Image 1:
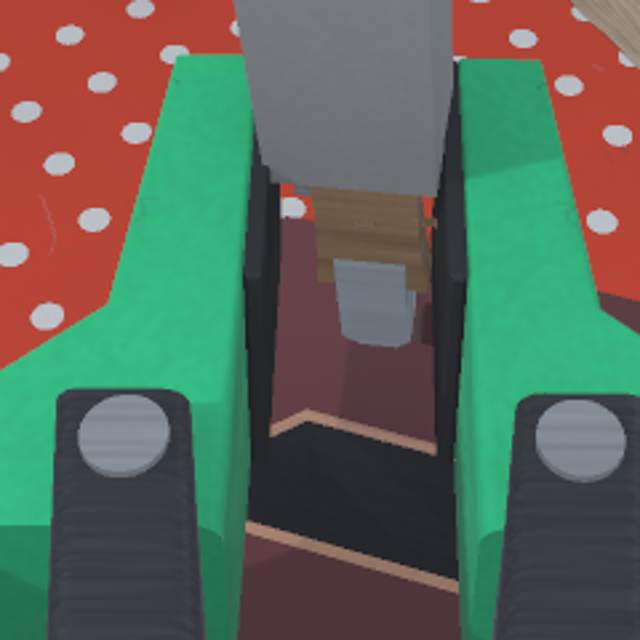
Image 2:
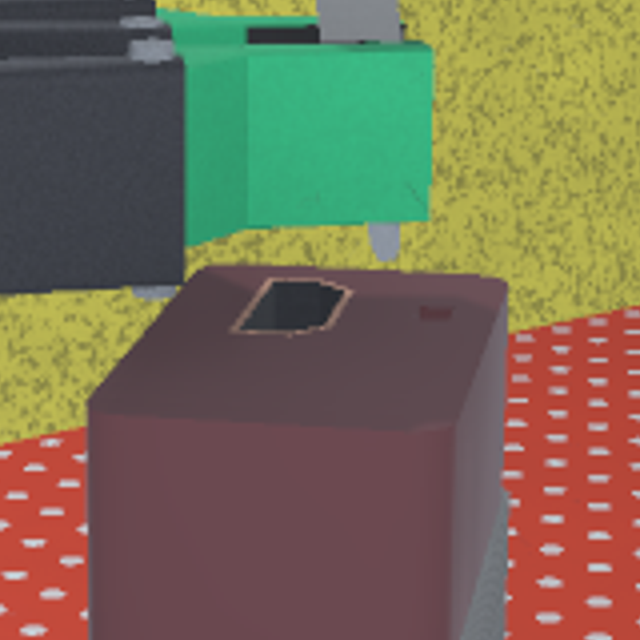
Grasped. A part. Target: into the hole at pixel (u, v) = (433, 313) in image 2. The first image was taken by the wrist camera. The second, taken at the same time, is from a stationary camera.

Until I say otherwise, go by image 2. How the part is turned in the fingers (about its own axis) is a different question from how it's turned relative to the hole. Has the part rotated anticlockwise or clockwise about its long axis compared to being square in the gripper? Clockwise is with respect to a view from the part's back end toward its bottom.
Clockwise

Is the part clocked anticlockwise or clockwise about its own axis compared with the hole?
Anticlockwise

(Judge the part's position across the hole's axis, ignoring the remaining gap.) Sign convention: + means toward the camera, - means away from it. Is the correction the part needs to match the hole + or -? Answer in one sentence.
The correction is +.

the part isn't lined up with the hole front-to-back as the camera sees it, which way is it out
back, away from the camera

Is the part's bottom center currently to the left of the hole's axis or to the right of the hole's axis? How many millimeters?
Left, 5.3 mm

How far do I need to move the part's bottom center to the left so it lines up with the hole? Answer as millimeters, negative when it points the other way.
-5.3

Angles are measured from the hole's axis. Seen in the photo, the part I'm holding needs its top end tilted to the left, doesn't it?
No

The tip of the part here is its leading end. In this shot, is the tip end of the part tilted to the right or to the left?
It's tilted to the right.

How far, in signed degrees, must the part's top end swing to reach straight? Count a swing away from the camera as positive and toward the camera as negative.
-3°

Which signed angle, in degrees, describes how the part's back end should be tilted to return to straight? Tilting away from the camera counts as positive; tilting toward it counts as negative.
-3°
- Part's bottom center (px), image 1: (380, 334)
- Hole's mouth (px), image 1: (451, 329)
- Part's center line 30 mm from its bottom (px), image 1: (356, 75)
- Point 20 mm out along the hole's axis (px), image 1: (464, 148)
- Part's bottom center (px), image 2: (387, 258)
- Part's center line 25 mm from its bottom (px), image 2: (361, 35)
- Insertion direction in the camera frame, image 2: [0.00, 0.95, 0.30]
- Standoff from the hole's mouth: 5.0 mm
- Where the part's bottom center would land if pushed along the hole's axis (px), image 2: (386, 301)
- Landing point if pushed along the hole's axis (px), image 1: (379, 376)
